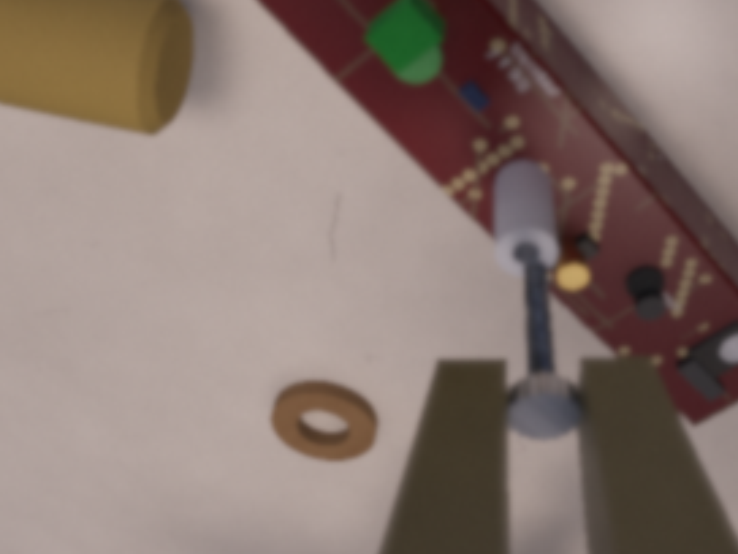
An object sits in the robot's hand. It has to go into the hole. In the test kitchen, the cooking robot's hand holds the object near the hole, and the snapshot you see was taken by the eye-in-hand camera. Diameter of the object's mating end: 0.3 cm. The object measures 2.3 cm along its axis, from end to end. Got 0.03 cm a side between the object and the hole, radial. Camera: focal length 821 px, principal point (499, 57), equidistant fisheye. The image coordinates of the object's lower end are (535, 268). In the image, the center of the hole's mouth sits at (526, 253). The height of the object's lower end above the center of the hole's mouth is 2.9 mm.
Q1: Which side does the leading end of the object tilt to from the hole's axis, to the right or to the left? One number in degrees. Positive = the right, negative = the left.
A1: 0.0
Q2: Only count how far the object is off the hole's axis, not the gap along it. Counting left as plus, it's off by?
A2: -1 mm
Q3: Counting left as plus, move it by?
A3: 1 mm
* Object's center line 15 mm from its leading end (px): (540, 359)
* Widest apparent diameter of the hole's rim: 29 px
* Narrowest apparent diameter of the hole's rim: 23 px
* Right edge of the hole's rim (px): (541, 252)
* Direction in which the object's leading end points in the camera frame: [0.00, -0.41, 0.91]
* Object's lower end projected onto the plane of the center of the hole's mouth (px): (534, 253)
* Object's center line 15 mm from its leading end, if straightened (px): (540, 359)
